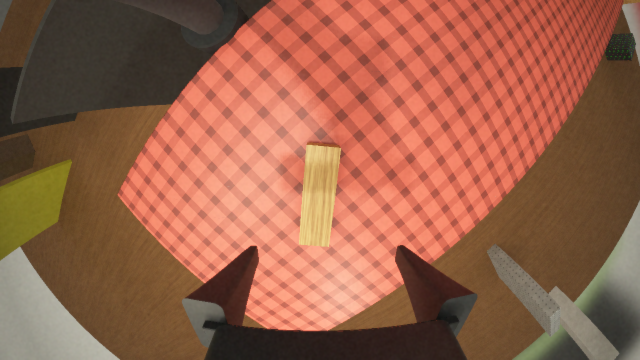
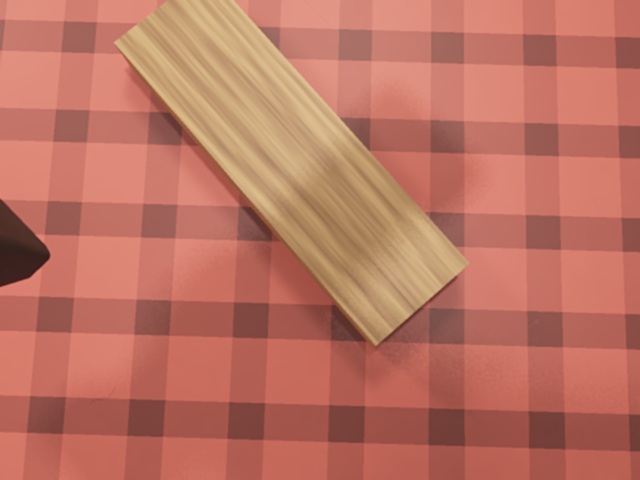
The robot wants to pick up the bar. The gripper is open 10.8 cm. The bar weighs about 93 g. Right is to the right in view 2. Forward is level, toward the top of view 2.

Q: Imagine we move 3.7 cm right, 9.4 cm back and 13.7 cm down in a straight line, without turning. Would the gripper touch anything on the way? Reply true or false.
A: false
